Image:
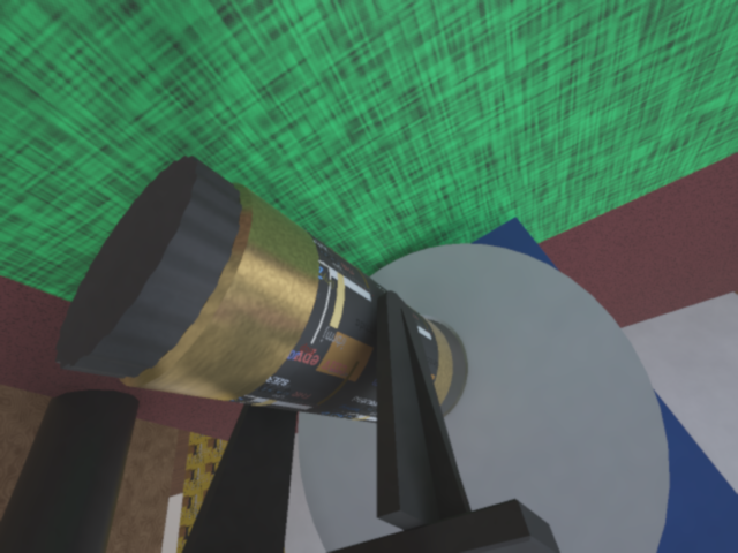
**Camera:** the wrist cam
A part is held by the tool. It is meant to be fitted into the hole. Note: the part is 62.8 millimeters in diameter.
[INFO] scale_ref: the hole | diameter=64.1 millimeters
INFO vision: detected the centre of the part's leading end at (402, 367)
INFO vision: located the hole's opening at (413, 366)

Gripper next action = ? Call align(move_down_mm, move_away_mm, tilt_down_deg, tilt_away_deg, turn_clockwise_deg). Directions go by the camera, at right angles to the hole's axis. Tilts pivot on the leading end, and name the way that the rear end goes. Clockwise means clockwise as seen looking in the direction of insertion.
align(-3.2, 1.1, 0, 0, 0)
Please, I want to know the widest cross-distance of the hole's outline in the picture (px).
106 px
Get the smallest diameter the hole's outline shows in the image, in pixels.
92 px
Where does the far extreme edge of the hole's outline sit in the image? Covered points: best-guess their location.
(375, 350)
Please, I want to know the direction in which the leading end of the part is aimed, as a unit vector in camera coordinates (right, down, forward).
[0.56, 0.41, 0.71]
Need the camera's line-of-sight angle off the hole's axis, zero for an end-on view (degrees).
30°
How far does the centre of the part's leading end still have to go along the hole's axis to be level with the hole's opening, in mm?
14.0 mm
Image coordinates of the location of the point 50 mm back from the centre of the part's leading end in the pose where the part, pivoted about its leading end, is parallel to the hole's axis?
(350, 345)
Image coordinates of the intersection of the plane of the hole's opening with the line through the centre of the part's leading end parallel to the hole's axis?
(413, 372)
